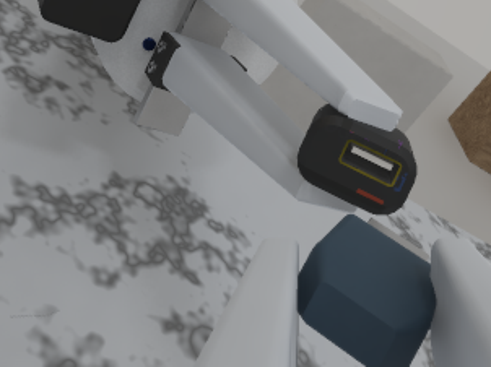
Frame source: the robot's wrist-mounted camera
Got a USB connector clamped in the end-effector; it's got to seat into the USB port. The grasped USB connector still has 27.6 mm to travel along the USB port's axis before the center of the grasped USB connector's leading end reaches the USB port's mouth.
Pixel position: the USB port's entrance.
[370, 163]
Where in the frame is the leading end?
[394, 246]
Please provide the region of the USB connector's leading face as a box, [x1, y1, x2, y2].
[359, 216, 430, 277]
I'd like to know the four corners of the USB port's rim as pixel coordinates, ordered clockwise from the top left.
[349, 140], [400, 165], [391, 185], [340, 160]
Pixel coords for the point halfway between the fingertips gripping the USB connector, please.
[364, 293]
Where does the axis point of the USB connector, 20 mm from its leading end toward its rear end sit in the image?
[373, 282]
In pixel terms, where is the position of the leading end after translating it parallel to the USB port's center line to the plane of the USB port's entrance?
[388, 199]
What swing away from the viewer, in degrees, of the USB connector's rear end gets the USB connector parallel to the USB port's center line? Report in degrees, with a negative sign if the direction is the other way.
6
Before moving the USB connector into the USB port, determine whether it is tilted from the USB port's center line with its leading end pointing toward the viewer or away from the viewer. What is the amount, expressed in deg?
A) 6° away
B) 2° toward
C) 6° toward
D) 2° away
A
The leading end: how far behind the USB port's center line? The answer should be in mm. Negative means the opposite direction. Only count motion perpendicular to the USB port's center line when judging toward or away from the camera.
8
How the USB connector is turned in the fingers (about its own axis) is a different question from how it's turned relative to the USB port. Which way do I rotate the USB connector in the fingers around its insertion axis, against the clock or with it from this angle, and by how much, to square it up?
Against the clock, 29°
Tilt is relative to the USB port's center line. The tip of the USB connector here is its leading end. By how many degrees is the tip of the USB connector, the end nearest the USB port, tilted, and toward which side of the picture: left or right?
11° to the right
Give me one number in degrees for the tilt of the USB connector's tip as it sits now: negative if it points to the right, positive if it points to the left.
-11°
